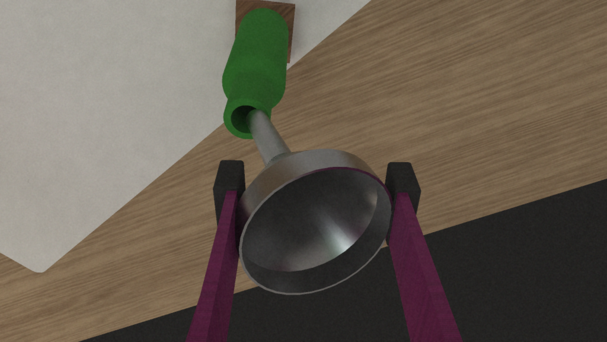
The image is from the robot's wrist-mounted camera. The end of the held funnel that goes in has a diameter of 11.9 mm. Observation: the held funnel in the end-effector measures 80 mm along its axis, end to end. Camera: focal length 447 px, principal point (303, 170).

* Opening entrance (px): (246, 119)
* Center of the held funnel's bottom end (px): (256, 118)
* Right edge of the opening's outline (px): (262, 122)
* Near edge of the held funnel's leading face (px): (258, 109)
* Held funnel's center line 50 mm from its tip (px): (290, 181)
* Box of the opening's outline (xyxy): [230, 105, 262, 133]
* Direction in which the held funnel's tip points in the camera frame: [-0.32, -0.54, 0.78]
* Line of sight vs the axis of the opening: 29°
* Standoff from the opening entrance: 2.8 mm
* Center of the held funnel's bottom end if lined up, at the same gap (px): (246, 122)
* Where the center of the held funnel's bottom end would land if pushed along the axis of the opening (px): (256, 115)

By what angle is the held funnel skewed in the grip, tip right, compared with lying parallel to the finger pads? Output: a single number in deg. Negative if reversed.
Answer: -18

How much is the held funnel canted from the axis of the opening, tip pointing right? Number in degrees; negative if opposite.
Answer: -18

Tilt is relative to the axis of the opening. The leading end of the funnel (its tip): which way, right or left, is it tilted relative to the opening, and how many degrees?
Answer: Left, 18°

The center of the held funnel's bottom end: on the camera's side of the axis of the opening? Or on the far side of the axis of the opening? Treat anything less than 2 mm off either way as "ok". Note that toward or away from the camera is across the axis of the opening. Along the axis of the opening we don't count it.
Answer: Camera's side

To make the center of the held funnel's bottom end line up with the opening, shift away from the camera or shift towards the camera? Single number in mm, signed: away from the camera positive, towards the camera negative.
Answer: 2.9

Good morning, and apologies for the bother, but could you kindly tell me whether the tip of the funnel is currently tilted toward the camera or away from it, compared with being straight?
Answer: Away

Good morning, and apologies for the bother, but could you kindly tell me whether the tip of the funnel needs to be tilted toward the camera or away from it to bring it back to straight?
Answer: Toward
